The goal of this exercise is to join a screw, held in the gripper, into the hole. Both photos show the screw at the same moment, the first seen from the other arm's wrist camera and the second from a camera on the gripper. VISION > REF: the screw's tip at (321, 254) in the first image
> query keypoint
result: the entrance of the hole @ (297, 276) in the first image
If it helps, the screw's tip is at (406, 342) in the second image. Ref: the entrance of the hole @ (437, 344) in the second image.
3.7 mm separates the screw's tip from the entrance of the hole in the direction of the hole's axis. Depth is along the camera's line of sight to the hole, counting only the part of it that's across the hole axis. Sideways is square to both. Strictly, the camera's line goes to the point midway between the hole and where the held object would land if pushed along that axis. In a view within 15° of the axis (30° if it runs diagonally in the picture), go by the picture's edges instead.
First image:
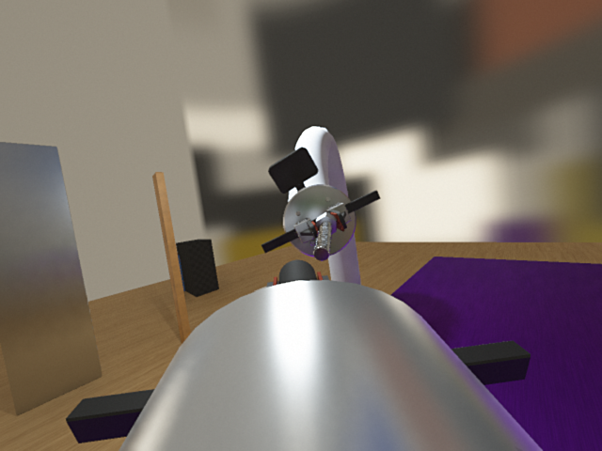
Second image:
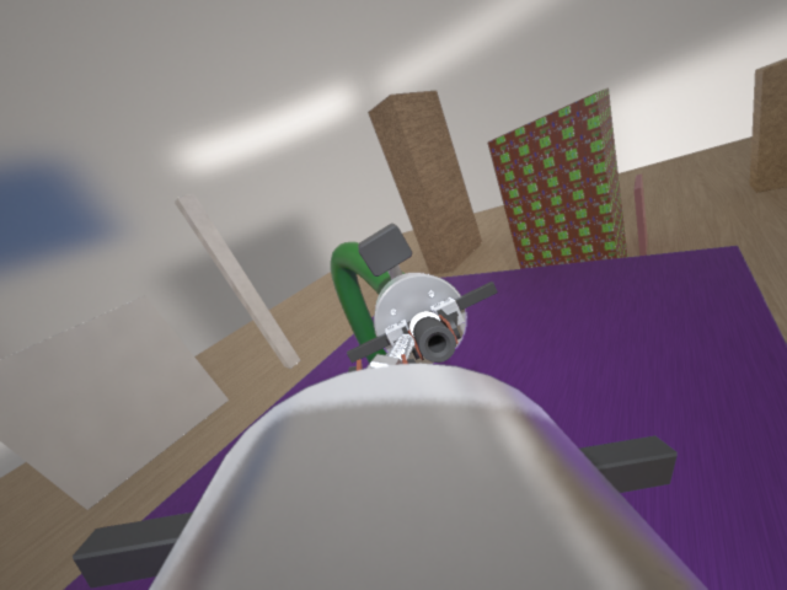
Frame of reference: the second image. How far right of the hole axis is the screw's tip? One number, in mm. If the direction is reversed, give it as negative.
-15.3
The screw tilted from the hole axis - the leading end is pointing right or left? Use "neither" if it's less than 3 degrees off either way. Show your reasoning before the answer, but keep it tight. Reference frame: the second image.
Leading end at (406, 342)
30 mm back along its center line: (394, 362)
If it were straight, that would be at (412, 361)
The difference has a component of 16.6 px left
At about 2.2 px/mm, that's 16.6 / 2.2 = 7.5 mm
Its back end leans asin(7.5 / 30) = 14° that way, so its leading end points right
Answer: right
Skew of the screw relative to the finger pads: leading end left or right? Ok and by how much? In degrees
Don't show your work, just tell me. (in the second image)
right, 18 degrees
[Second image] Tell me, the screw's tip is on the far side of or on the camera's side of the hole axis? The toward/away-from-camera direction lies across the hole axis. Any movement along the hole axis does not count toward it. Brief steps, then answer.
The second image: leading end at (406, 342), hole at (437, 344)
The first image: leading end at (321, 254), hole at (297, 276)
Let g be the gap along the axis, d the offset away from the second image's camera, and s the offset to the right in the second image
s ≈ -15.3 mm
In the second image it looks -11.0 mm out along the axis: 0.35 g + 0.93 d + 0.13 s = -11.0
In the first image it looks 11.1 mm out along the axis: 0.49 g - 0.87 d + 0.03 s = 11.1
Solving: g = 3.8 mm, d = -11.1 mm
Answer: camera's side
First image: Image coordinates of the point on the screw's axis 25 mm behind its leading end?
(324, 236)
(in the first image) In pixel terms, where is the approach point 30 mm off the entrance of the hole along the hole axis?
(295, 255)
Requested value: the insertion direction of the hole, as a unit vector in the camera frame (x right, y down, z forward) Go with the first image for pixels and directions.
[0.07, 0.27, -0.96]
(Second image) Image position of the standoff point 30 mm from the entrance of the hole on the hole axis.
(451, 363)
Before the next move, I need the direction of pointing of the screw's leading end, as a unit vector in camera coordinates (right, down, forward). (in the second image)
[0.22, -0.13, 0.97]
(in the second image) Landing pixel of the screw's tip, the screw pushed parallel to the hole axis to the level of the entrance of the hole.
(405, 340)
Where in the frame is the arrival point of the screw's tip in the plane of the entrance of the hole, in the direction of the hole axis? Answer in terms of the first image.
(322, 256)
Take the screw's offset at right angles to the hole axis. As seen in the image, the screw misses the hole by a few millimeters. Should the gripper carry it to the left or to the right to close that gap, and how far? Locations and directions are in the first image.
To the left, 17.0 mm
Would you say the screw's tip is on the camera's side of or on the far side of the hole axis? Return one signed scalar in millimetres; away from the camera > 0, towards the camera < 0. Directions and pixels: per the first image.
-8.4
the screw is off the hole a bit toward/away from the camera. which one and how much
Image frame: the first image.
toward, 8.4 mm
